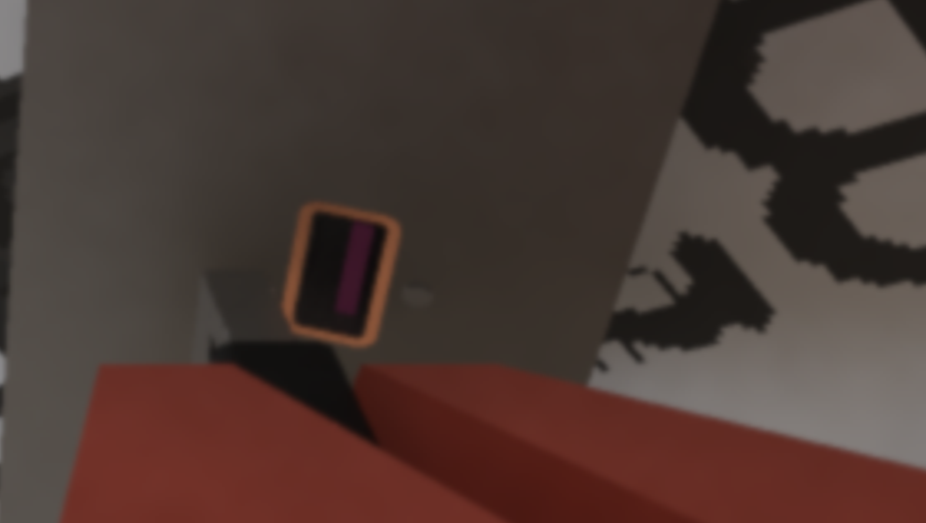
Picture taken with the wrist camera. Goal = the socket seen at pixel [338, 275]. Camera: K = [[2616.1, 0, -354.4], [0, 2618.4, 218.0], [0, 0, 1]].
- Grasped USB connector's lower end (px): (225,344)
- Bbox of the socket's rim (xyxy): [290, 208, 390, 340]
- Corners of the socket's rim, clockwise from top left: (313,208), (390,224), (363,340), (290,323)
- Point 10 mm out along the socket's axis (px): (312,386)
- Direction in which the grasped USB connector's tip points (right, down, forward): [0.00, -0.45, 0.89]
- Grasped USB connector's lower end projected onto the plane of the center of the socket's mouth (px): (241,281)
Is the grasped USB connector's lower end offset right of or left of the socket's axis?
Left
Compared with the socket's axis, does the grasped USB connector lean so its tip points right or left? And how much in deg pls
19 deg left
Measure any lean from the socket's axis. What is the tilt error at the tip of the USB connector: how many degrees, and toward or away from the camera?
24° away from the camera
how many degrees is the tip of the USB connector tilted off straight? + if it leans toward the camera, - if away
-24°
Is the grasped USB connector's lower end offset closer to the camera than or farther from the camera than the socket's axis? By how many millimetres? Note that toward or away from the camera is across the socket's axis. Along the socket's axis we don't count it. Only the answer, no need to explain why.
3 mm farther
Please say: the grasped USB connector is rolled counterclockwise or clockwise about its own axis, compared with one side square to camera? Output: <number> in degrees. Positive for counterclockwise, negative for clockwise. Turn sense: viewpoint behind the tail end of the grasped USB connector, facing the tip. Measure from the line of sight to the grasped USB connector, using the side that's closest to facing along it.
-24
